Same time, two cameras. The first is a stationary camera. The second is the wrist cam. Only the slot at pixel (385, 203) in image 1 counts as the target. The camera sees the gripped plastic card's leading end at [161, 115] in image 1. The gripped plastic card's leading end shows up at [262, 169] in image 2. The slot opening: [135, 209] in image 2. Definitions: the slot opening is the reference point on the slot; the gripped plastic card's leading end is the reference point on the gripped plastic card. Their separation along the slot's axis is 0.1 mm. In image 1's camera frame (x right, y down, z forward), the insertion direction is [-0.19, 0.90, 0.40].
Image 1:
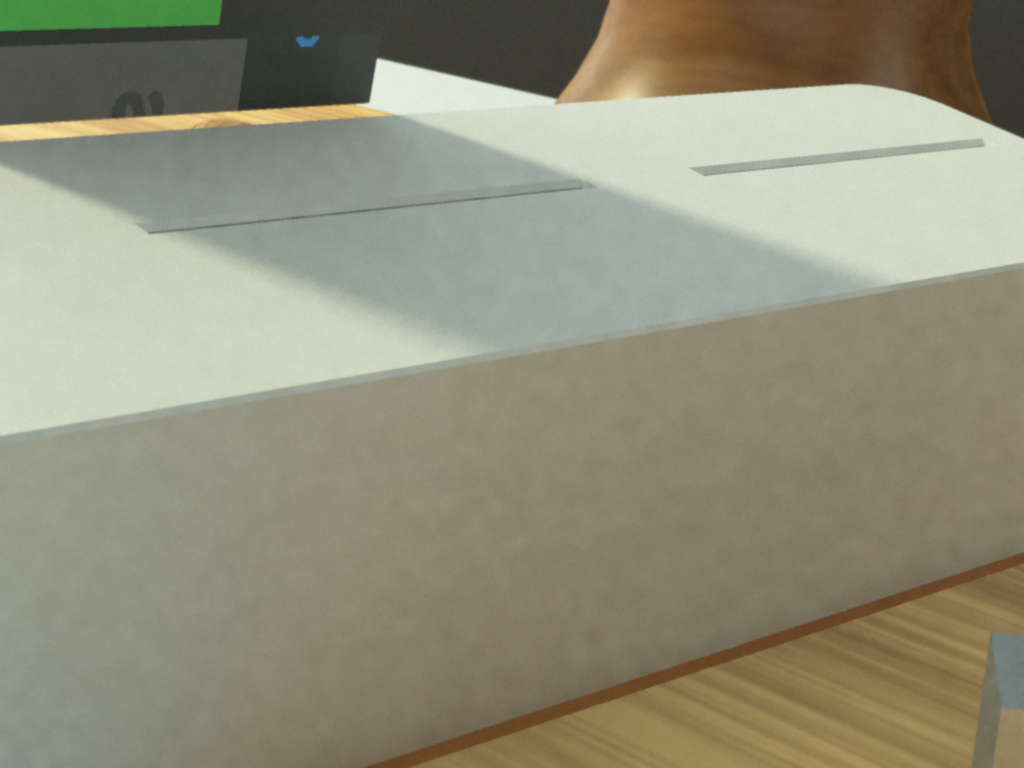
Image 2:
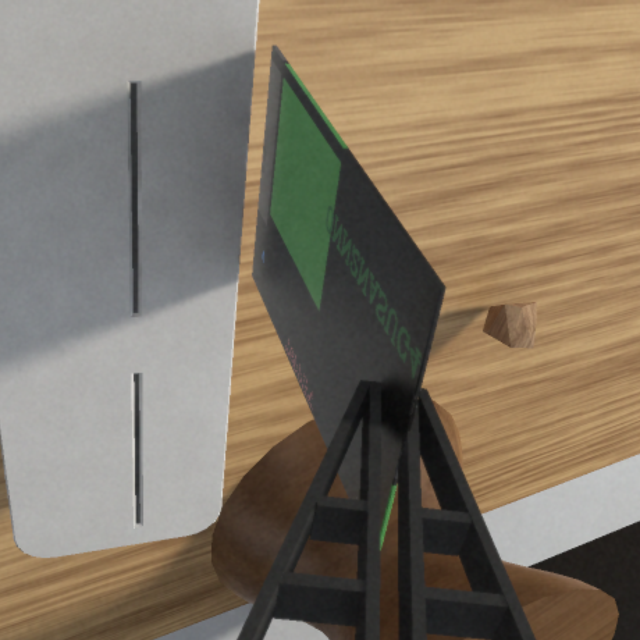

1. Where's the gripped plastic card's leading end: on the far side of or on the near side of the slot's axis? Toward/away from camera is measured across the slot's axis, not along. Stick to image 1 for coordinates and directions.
far side

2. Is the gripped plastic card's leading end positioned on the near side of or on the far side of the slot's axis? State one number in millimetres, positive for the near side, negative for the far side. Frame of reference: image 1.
-15.8

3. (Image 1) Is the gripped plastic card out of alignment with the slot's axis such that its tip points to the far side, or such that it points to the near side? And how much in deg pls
0°
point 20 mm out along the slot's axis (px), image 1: [420, 6]
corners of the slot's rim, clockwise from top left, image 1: [154, 224], [573, 181], [581, 186], [162, 229]
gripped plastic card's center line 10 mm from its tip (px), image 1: [173, 21]
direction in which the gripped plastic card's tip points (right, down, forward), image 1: [-0.19, 0.90, 0.40]
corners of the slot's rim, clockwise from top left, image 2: [130, 89], [137, 89], [139, 310], [133, 311]
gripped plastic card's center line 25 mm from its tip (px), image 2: [294, 229]
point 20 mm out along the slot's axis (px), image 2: [150, 260]
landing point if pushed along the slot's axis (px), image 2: [262, 169]
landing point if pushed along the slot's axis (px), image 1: [160, 116]
